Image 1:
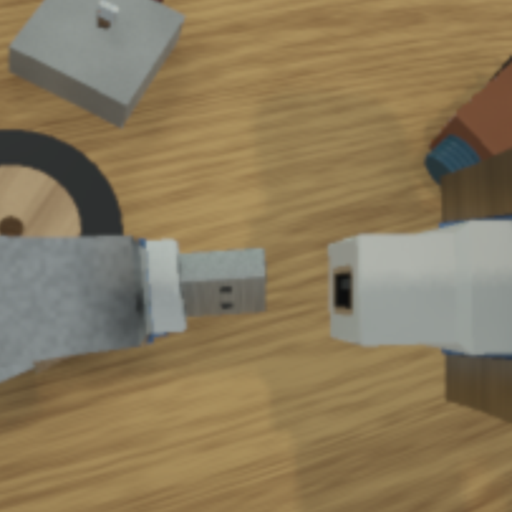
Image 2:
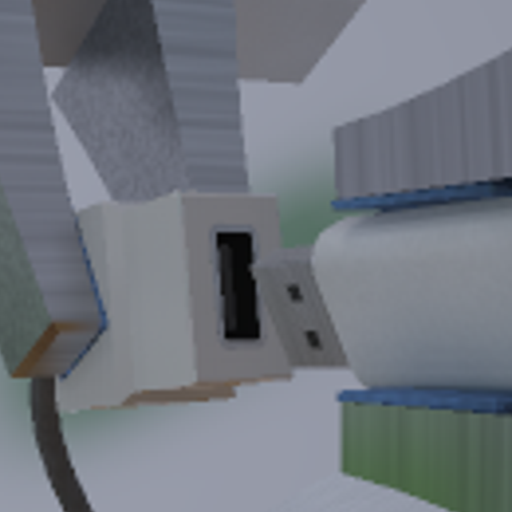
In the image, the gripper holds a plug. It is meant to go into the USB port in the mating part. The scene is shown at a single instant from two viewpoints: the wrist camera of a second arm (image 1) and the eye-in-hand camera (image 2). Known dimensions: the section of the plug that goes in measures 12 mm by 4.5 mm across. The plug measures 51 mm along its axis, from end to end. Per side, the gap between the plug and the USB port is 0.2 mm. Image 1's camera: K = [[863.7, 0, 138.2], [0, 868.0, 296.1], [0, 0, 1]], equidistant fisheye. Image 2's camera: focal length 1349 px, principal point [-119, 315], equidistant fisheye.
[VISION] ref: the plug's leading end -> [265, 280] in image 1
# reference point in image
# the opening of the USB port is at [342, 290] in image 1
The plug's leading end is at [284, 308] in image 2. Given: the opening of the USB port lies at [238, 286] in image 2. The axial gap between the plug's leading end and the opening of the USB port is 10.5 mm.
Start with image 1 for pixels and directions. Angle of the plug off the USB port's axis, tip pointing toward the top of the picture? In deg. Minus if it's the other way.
3
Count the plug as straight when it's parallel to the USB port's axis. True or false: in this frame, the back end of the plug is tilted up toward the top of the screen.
False
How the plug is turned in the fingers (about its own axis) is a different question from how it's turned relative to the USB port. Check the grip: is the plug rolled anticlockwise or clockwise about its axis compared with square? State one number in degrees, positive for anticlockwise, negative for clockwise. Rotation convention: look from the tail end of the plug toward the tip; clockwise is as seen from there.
26
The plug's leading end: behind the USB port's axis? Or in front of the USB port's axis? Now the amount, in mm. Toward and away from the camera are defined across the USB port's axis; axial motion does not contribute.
4 mm behind
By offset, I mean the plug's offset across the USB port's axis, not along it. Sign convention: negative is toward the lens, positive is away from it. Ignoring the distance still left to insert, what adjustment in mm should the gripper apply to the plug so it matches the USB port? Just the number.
-4
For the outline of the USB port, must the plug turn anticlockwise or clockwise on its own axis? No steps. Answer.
Clockwise
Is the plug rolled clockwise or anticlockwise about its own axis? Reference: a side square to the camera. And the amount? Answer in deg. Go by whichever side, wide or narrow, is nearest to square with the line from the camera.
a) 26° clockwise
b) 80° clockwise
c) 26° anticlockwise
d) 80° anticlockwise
c
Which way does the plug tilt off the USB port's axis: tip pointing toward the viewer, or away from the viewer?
Toward
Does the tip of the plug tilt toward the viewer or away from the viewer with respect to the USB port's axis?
Toward
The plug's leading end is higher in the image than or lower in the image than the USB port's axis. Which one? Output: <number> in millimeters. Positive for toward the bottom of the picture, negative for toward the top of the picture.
-2
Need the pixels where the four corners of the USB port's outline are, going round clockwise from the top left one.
[334, 273], [351, 271], [352, 309], [334, 307]
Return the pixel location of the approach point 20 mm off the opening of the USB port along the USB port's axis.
[199, 293]
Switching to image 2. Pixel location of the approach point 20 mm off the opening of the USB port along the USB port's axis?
[348, 260]
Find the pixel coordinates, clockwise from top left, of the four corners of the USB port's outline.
[215, 231], [251, 231], [260, 340], [224, 341]
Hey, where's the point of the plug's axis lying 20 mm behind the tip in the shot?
[416, 300]
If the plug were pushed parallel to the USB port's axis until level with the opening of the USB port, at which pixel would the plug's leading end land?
[229, 319]
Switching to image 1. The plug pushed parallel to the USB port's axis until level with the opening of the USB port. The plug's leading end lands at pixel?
[337, 279]
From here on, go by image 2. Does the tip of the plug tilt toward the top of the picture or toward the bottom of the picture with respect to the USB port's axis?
Up
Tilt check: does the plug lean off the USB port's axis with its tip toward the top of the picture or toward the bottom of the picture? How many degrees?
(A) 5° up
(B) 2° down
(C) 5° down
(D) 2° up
A
